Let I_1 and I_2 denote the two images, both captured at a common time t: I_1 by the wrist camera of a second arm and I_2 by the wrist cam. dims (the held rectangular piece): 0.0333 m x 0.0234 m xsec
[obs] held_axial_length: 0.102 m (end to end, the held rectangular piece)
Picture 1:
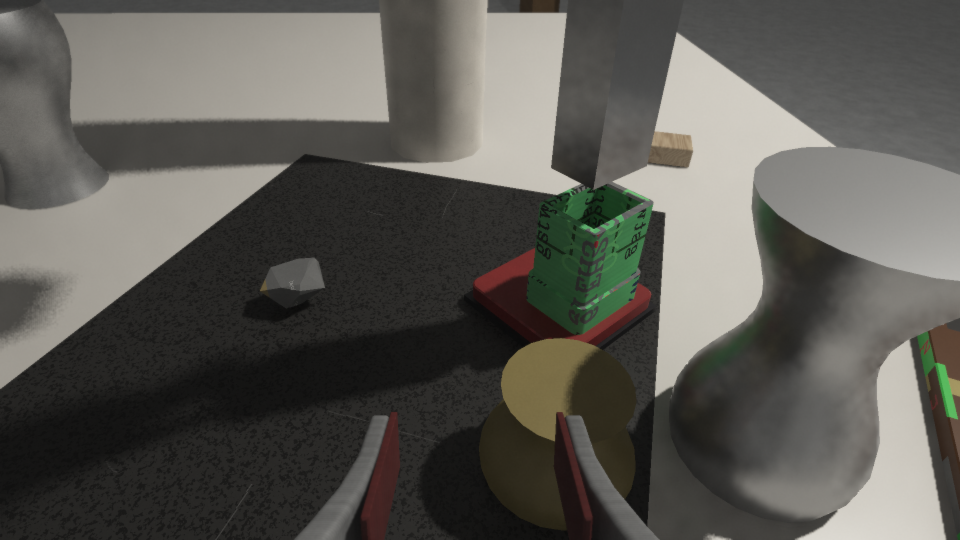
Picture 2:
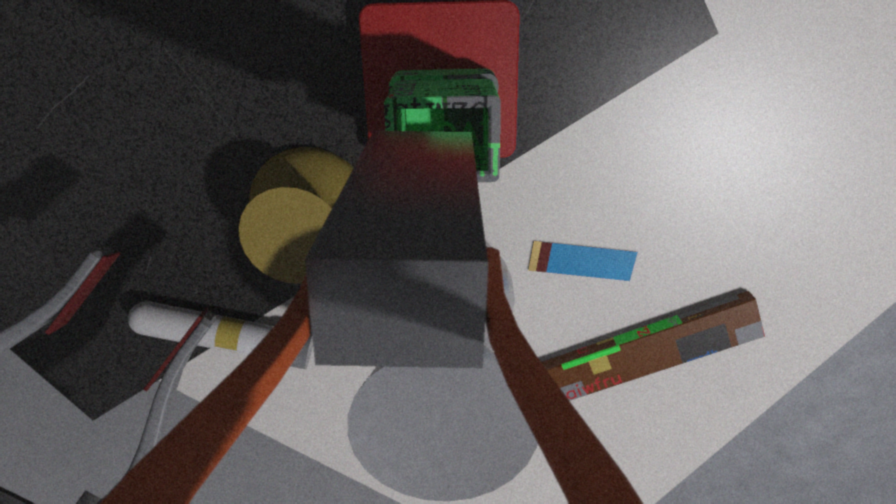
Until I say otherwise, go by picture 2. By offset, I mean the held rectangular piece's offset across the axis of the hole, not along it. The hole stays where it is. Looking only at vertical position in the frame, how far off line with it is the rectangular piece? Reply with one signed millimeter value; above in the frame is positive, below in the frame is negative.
-2.8 mm

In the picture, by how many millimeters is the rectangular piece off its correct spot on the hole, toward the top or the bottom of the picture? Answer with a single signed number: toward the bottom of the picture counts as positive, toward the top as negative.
+2.8 mm

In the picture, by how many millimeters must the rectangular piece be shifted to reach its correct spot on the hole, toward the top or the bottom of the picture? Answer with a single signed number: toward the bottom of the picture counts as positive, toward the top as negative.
-2.8 mm

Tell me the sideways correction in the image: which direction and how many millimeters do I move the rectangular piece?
Right, 7.0 mm

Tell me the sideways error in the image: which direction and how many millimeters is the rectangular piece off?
Left, 7.0 mm

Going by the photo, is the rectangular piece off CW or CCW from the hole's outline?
It's off 2.2° CW.
